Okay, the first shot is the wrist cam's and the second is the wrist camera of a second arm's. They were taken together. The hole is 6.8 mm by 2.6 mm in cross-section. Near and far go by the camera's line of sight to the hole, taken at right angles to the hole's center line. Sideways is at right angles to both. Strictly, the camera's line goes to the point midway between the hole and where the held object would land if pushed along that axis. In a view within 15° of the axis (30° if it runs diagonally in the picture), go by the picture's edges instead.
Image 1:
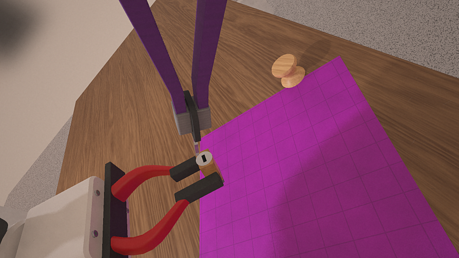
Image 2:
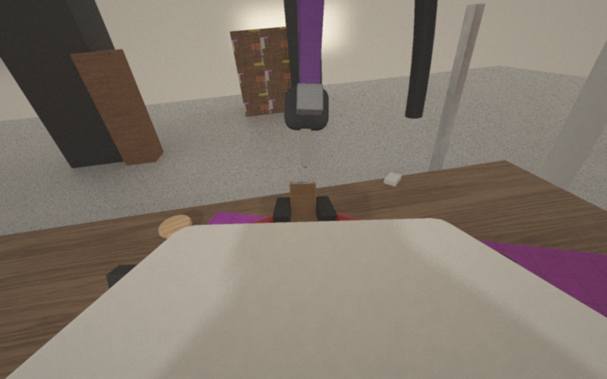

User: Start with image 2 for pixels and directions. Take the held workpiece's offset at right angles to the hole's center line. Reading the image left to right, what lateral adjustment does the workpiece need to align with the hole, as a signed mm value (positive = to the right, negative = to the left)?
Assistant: -2 mm
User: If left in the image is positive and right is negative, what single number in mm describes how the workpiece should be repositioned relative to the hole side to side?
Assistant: +2 mm
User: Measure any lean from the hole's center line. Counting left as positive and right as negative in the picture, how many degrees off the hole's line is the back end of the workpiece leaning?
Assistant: -2°
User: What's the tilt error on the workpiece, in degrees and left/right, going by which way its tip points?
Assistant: 2° left
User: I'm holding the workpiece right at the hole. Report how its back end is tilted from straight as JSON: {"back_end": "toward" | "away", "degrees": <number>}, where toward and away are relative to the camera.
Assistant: {"back_end": "away", "degrees": 16}
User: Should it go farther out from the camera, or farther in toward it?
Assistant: Farther out from the camera, 2 mm.
